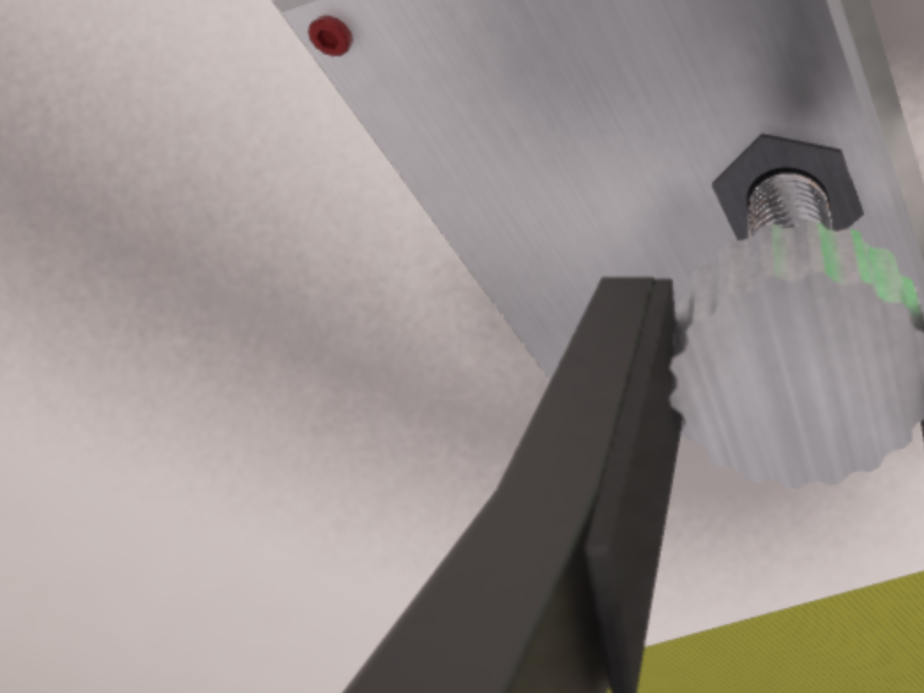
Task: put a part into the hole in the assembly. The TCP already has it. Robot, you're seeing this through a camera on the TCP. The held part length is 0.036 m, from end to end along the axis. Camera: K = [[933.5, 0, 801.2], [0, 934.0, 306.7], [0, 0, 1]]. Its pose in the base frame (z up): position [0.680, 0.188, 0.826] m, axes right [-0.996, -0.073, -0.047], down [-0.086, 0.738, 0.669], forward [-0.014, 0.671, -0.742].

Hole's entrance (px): [787, 202]
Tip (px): [788, 209]
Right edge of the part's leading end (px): [827, 211]
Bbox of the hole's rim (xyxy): [746, 167, 829, 235]
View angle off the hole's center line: 36 degrees
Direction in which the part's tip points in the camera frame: [-0.05, -0.53, 0.84]
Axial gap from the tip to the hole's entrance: 10.3 mm
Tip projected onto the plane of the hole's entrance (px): [792, 162]
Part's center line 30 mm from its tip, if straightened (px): [770, 391]
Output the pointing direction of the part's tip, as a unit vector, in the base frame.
[0.09, 0.17, -0.98]
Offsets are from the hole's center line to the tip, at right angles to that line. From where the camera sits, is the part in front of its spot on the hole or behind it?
in front
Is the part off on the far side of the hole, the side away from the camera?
No
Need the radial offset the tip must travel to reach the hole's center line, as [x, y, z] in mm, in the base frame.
[0.2, 6.5, 0.0]
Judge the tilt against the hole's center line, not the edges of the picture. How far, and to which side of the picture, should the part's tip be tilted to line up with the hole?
5° to the right
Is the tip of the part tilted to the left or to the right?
The tip is tilted to the left.
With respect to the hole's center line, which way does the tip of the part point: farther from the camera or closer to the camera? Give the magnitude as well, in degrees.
Farther, 10 degrees
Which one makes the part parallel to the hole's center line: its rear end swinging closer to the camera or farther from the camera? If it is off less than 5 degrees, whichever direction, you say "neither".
Farther
